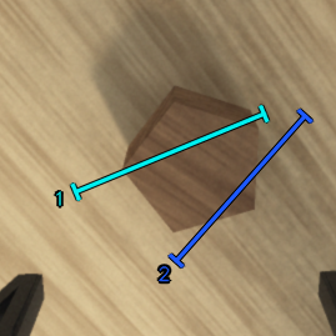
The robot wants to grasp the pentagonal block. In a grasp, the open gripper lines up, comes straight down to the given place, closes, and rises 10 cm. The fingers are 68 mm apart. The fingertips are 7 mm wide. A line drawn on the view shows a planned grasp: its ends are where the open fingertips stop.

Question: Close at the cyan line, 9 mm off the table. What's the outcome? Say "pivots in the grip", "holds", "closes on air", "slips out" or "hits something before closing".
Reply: holds
